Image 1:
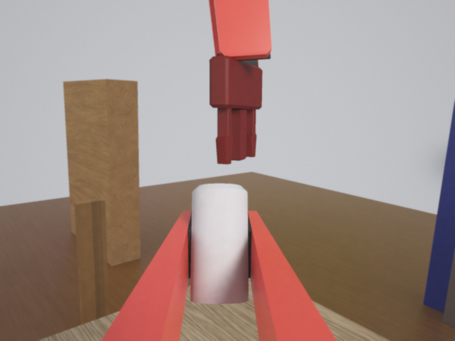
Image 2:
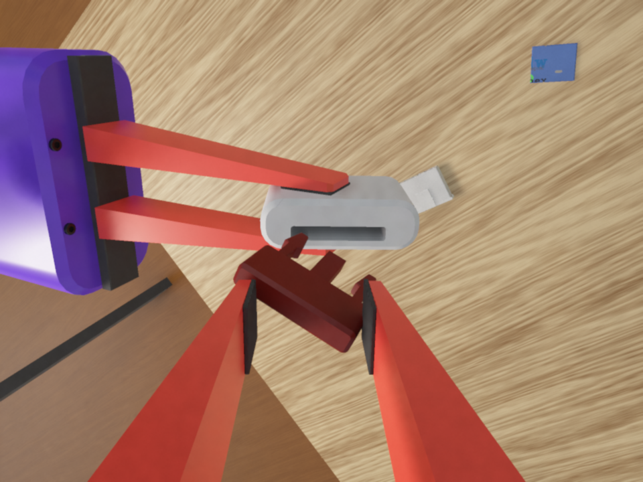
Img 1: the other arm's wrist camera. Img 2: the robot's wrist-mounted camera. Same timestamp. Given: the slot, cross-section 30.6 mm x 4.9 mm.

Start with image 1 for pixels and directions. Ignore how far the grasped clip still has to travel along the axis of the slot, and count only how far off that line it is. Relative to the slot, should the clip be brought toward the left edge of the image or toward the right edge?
It should be brought toward the left edge.
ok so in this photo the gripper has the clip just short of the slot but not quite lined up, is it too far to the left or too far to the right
too far to the right
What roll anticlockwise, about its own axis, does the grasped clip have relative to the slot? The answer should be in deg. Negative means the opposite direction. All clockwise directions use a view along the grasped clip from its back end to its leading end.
-25
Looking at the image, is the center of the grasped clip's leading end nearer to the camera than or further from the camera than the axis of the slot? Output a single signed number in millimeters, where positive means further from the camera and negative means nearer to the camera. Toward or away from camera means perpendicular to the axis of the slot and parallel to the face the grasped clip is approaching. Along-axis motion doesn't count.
-1
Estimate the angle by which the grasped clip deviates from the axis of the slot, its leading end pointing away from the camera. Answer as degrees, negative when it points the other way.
21
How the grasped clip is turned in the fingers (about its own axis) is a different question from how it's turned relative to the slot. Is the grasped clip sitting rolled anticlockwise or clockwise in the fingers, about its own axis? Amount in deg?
Clockwise, 25 degrees
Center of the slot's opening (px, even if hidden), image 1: (226, 195)
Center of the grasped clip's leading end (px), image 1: (237, 159)
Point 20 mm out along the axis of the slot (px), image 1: (226, 141)
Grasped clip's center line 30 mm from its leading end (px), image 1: (238, 74)
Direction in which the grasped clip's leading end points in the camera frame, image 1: [0.00, 0.99, 0.16]
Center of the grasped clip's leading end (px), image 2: (335, 260)
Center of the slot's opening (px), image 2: (338, 233)
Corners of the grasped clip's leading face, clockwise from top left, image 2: (300, 231), (377, 278), (370, 289), (295, 242)
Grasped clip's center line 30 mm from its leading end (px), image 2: (297, 302)
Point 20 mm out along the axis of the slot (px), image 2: (341, 257)
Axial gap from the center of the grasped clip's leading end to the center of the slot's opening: 13 mm
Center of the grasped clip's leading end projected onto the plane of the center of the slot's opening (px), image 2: (333, 245)
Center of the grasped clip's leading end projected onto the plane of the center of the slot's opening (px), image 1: (238, 194)
